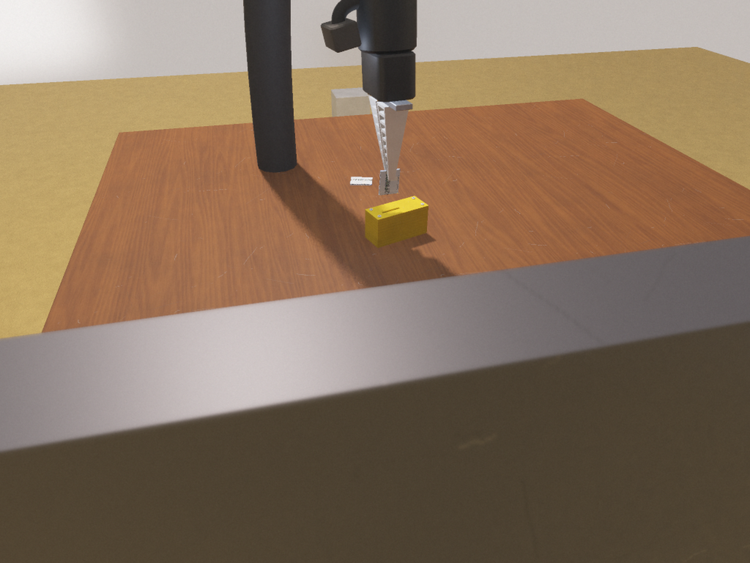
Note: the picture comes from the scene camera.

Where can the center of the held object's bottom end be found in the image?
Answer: (388, 194)
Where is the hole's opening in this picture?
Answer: (391, 210)
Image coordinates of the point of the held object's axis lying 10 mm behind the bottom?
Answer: (389, 186)
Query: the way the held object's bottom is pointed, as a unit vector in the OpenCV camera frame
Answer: [-0.05, 0.77, 0.64]
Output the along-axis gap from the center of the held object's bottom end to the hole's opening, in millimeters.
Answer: 20.6
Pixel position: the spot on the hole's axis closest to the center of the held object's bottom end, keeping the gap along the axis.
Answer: (391, 194)
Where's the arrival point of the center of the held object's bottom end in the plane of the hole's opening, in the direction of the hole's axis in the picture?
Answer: (388, 209)
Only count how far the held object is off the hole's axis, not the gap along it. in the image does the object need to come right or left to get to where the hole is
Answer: right
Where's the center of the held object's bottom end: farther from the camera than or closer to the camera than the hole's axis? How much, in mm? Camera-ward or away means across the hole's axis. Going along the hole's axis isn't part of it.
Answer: Hard to tell from this view: somewhere between 1.0 mm closer and 11.0 mm farther. I'd look again from closer, or from another side.
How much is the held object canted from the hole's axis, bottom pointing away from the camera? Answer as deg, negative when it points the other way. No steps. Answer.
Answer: 4.6
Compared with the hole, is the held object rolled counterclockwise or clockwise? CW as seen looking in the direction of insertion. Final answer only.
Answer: Clockwise
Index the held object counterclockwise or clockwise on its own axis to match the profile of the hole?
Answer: Counterclockwise
